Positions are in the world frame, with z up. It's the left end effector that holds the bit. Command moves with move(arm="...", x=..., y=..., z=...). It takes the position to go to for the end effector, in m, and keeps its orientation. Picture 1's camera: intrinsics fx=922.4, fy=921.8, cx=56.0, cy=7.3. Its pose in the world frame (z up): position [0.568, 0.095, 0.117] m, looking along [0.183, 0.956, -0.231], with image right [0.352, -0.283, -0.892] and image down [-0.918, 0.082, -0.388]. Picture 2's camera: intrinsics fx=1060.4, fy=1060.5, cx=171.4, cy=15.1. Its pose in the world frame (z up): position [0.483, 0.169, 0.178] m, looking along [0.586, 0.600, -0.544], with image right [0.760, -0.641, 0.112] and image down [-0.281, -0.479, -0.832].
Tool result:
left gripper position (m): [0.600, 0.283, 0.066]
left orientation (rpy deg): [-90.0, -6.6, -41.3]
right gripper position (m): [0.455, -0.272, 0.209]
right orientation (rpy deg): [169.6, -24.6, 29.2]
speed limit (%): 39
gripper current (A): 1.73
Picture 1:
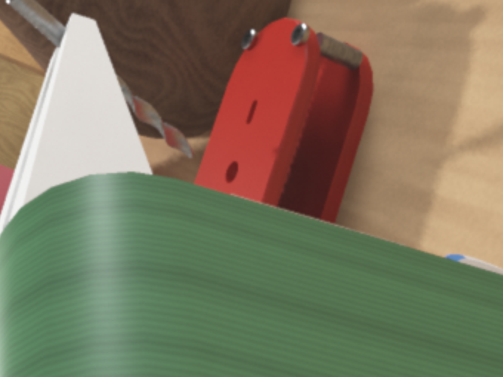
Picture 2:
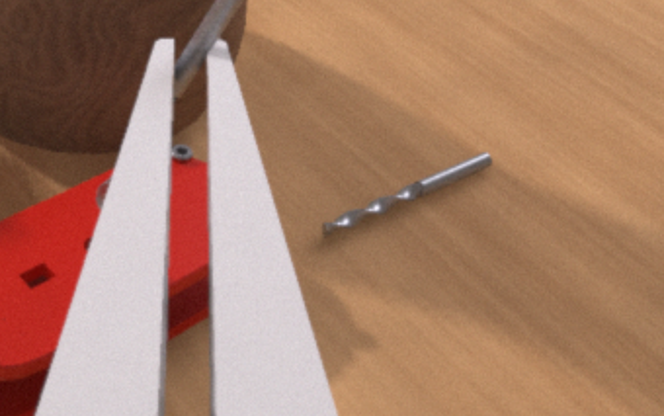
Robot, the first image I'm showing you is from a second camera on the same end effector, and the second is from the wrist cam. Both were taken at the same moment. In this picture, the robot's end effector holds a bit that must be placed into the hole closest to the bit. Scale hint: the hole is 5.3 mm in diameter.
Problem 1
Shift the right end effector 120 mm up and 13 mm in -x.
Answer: move(arm="right", x=0.442, y=-0.272, z=0.329)
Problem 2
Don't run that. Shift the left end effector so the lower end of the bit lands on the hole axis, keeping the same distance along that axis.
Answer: move(arm="left", x=0.599, y=0.282, z=0.066)
